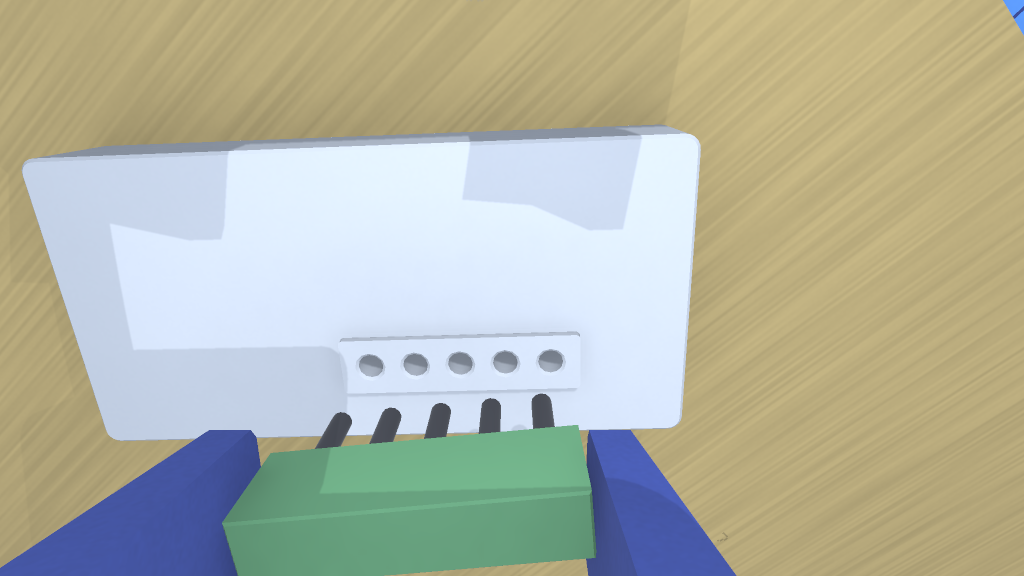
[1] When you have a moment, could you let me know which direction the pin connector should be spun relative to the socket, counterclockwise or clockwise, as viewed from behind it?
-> Clockwise
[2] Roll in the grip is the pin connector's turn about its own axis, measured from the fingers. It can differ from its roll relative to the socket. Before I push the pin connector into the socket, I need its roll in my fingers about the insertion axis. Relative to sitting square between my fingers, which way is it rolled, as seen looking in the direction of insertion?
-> Counterclockwise
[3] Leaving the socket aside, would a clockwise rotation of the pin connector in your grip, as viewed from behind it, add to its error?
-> No
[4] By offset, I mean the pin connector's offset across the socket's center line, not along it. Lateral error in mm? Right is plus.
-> -1.3 mm
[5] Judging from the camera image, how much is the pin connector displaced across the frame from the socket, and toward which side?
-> 1.3 mm toward the left
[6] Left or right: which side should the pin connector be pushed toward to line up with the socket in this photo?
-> right
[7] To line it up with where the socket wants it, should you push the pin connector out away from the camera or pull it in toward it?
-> Pull in
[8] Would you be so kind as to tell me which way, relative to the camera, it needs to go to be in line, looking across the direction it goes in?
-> Toward the camera
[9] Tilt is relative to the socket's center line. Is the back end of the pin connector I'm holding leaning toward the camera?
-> Yes.
